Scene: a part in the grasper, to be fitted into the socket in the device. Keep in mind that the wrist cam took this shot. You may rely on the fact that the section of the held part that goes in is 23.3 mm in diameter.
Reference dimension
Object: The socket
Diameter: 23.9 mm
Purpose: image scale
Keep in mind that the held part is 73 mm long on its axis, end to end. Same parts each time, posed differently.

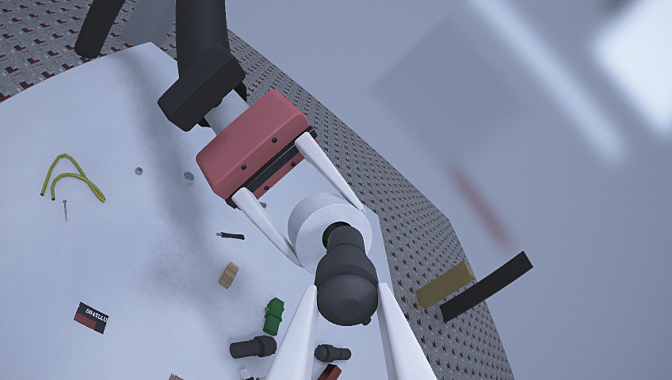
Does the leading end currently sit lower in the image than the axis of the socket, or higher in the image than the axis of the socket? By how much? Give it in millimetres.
Higher, 3 mm
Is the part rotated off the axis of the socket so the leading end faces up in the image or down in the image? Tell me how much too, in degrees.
Up, 1°
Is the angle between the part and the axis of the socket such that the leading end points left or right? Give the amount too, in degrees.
Right, 19°
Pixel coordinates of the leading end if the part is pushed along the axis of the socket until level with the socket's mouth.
(338, 233)
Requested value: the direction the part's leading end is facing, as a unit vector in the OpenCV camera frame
[0.02, -0.25, 0.97]

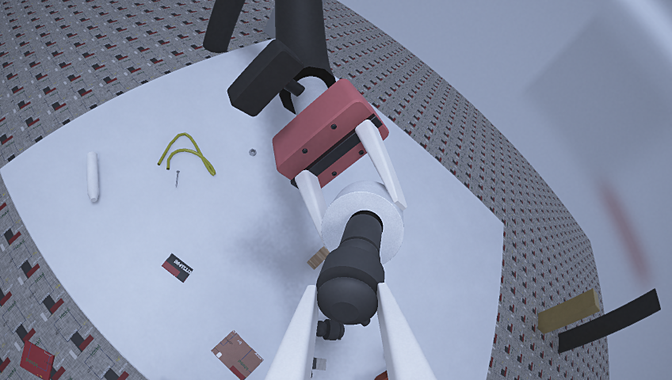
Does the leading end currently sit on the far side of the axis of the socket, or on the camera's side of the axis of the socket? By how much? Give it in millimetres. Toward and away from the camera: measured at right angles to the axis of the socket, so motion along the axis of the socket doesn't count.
Camera's side, 2 mm
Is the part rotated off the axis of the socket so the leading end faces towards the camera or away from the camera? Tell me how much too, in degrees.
Towards, 8°
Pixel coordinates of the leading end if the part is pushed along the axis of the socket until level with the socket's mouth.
(365, 224)
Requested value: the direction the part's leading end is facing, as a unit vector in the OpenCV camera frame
[0.19, -0.38, 0.90]

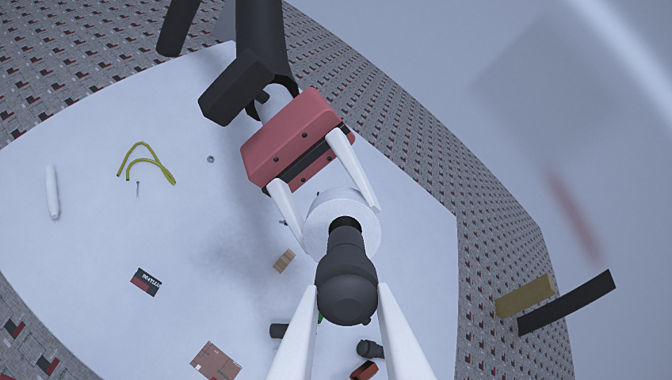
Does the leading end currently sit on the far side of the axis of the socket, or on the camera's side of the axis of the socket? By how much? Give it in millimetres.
0 mm
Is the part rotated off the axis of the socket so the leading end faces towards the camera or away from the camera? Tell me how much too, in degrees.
0°
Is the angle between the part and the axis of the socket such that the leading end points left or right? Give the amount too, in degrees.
0°
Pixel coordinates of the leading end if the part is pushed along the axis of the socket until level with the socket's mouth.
(345, 231)
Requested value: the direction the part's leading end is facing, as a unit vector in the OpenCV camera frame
[0.02, -0.25, 0.97]

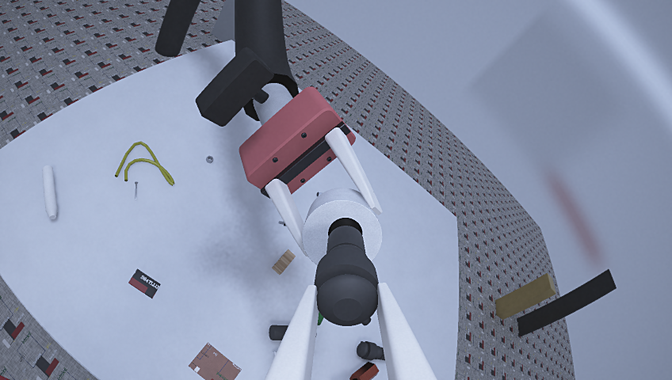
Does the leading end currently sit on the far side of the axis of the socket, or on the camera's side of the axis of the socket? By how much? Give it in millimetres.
0 mm
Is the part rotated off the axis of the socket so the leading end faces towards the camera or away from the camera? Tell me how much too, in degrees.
0°
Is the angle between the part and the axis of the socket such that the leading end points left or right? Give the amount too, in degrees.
0°
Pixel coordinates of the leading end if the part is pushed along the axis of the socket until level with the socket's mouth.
(345, 233)
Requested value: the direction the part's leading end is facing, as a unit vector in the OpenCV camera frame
[0.02, -0.25, 0.97]
